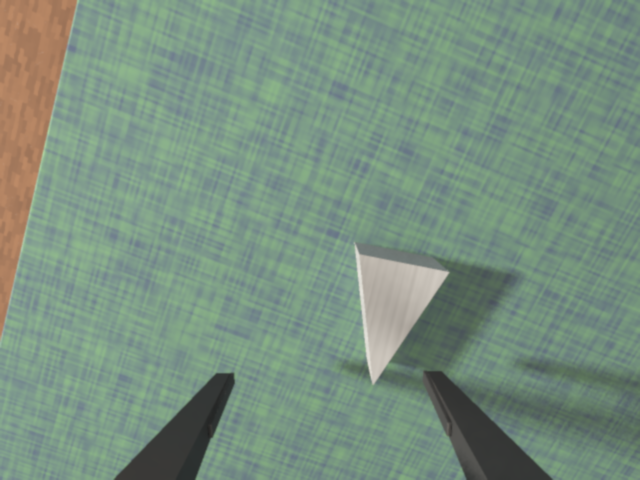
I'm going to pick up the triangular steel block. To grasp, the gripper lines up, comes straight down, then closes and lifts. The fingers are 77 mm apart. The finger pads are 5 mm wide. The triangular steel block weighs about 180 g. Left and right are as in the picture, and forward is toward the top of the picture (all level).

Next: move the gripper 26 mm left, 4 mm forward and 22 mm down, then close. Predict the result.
A finger hits the triangular steel block on the way in.

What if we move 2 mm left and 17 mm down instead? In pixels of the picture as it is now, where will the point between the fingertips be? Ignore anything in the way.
(323, 355)

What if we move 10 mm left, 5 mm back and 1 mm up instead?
(304, 388)
